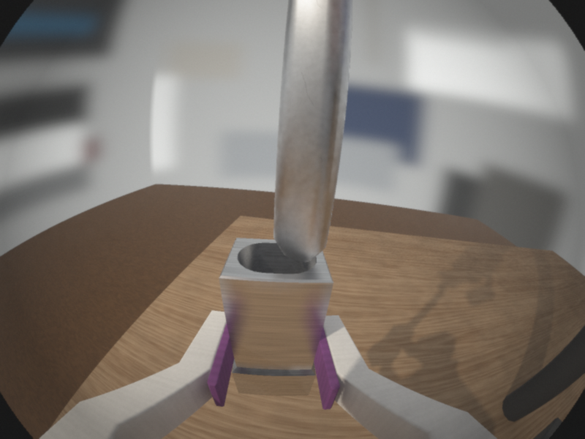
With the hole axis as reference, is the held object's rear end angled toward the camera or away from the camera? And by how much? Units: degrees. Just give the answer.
6 degrees toward
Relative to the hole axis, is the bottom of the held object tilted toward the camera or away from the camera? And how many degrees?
6 degrees away
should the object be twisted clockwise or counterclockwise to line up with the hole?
counterclockwise
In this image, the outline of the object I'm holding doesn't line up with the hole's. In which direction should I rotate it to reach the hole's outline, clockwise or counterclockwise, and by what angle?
Counterclockwise, 28°.
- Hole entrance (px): [277, 256]
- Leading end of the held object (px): [298, 254]
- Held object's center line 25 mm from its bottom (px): [309, 141]
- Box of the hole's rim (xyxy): [237, 242, 316, 273]
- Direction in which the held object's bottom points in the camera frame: [-0.07, 0.89, 0.45]
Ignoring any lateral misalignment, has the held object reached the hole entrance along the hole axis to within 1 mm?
Yes
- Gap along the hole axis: 1 mm
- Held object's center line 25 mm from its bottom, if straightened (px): [307, 140]
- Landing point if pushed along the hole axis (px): [297, 257]
